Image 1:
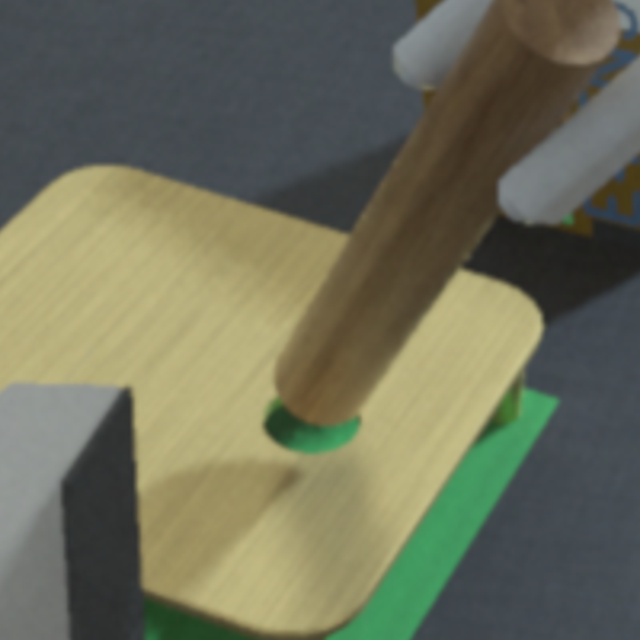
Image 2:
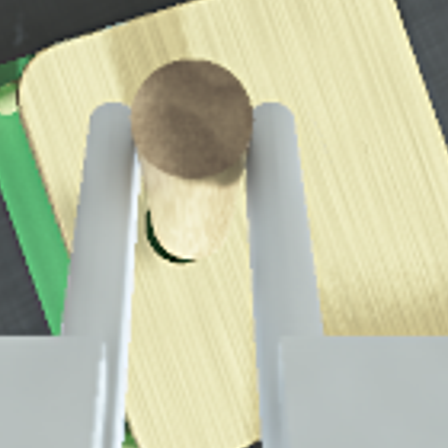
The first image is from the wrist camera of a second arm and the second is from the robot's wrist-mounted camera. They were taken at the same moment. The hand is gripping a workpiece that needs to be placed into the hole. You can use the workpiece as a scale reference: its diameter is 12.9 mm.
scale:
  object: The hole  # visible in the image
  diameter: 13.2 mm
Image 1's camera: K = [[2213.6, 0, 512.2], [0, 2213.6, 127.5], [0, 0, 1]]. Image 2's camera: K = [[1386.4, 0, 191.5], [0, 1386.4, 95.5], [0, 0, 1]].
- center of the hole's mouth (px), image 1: x=311, y=419
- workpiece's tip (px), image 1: x=321, y=380
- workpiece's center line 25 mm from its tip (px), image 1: x=381, y=287
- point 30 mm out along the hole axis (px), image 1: x=315, y=237
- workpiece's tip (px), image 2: x=191, y=220
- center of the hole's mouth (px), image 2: x=180, y=224
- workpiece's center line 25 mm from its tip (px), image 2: x=191, y=198
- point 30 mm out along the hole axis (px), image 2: x=269, y=208
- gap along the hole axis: 8 mm
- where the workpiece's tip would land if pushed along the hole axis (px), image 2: x=170, y=224
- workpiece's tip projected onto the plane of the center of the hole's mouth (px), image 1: x=320, y=427
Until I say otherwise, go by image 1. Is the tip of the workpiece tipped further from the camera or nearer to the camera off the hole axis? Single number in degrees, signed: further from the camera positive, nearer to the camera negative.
22
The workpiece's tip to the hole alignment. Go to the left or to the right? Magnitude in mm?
1 mm left
